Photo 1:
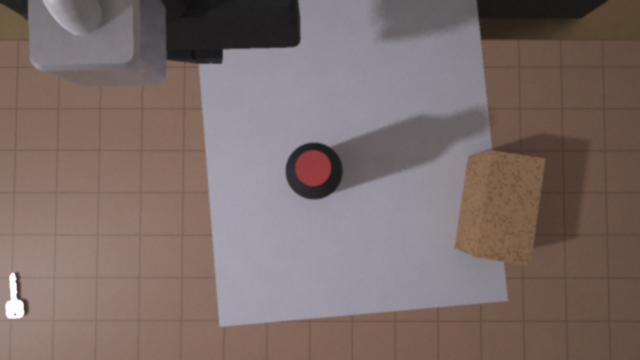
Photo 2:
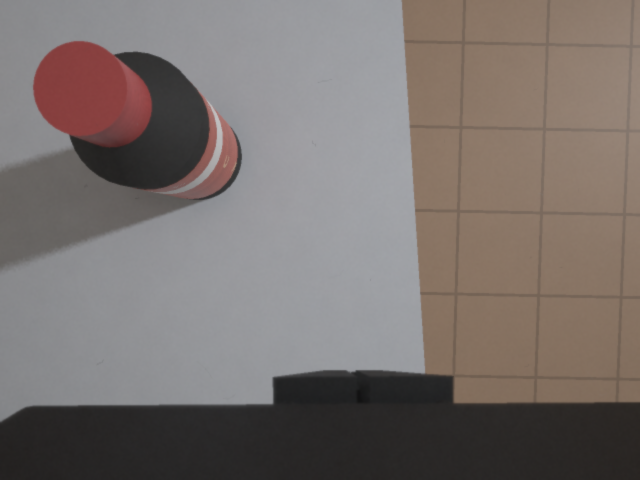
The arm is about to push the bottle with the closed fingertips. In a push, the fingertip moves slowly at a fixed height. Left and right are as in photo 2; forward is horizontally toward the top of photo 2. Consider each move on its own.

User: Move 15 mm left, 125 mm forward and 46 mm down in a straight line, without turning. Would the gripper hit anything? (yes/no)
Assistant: yes

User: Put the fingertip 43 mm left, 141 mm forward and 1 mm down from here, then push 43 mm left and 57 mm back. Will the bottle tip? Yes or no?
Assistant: Yes

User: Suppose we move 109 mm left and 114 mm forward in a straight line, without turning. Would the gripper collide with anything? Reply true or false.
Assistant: true

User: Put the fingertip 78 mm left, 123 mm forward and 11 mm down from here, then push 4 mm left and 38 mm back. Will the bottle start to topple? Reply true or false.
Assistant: true

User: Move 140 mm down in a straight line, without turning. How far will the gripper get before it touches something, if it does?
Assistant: About 128 mm

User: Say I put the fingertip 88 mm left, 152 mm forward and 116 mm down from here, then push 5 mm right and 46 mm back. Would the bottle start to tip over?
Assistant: No.
